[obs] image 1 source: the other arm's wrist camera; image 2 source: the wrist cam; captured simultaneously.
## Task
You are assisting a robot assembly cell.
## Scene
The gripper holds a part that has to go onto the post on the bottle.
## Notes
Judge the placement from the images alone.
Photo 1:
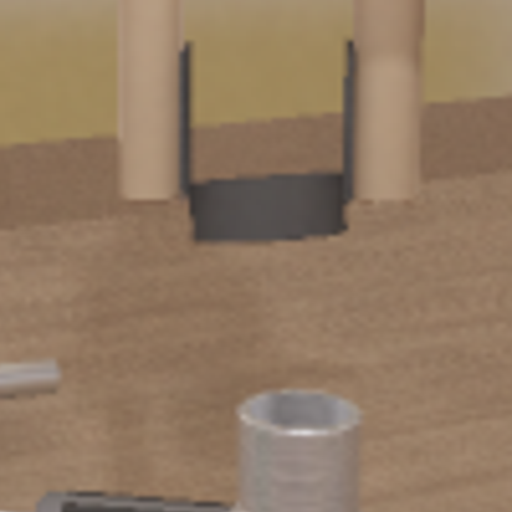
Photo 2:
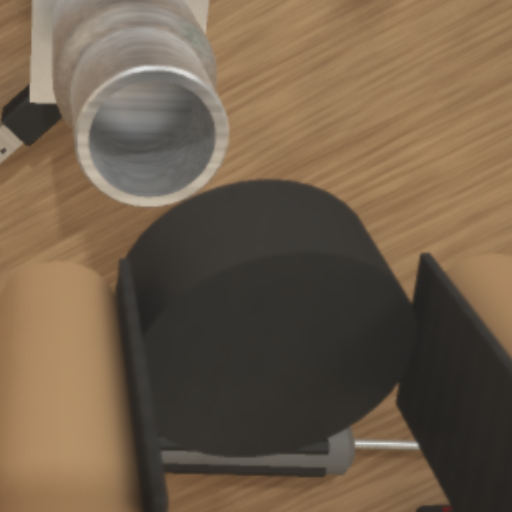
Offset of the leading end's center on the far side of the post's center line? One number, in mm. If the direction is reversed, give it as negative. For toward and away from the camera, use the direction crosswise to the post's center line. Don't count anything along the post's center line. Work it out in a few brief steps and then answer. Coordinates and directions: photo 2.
Photo 2: leading end at (243, 282), post at (152, 140)
Photo 1: leading end at (268, 236), post at (299, 410)
Let g be the gap along the axis, d the offset away from photo 2's camera, and s the offset to the right in photo 2
s ≈ 5.2 mm
In photo 2 it looks 17.5 mm out along the axis: 0.43 g + 0.9 d - 0.04 s = 17.5
In photo 1 it looks 32.1 mm out along the axis: 0.93 g + 0.34 d - 0.12 s = 32.1
Solving: g = 33.9 mm, d = 3.5 mm
=> 3.5
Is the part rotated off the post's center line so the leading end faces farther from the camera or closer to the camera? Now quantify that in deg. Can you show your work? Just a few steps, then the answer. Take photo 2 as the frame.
If it were straight, the part would be seen about 36° from end-on
It's seen about 47° from end-on
Its rear end leans 47 - 36 = 11° farther from the camera, so its leading end points closer to the camera
=> 11° closer
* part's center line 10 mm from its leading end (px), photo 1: (265, 183)
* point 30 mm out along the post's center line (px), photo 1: (301, 258)
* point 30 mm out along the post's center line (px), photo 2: (183, 252)
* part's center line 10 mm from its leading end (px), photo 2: (271, 354)
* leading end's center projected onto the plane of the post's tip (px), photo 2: (192, 148)
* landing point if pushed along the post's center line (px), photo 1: (267, 405)
